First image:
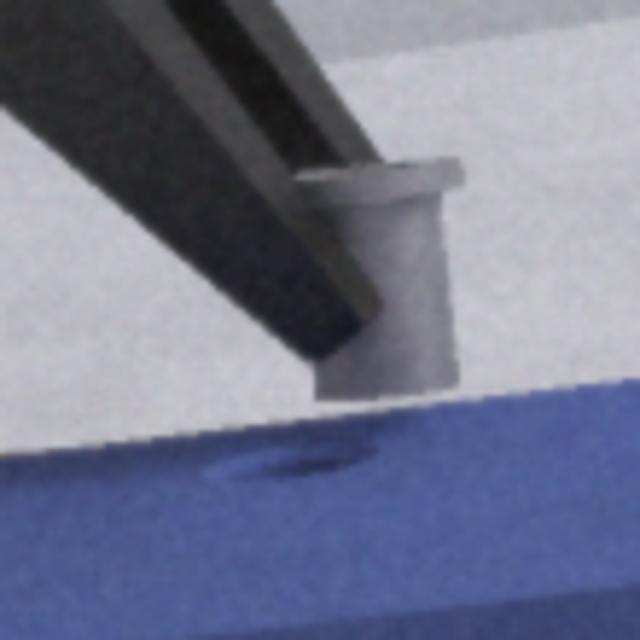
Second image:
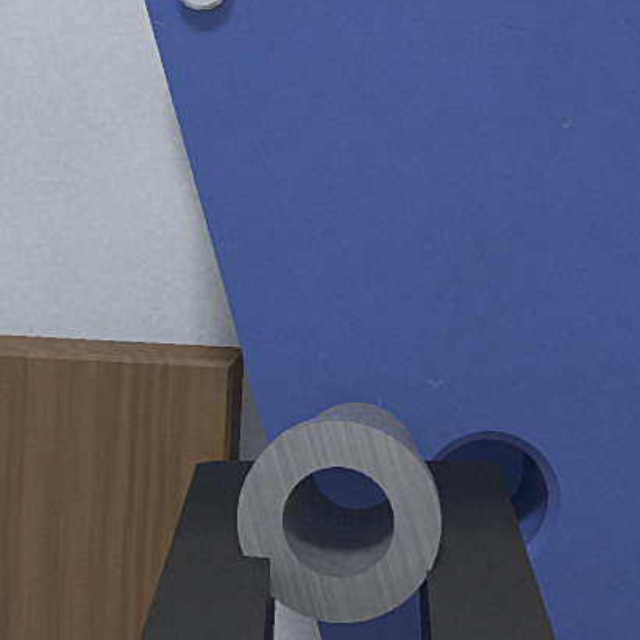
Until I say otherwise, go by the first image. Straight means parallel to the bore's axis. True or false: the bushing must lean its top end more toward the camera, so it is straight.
True
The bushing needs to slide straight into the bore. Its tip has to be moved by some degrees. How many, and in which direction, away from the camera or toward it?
4.8 degrees, away from the camera.
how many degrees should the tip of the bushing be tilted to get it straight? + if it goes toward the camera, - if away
-4.8°
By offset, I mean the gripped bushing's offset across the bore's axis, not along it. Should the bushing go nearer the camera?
Yes
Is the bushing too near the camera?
No
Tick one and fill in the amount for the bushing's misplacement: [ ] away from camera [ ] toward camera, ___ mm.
Away from camera, 10 mm
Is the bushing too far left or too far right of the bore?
right
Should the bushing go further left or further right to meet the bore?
left
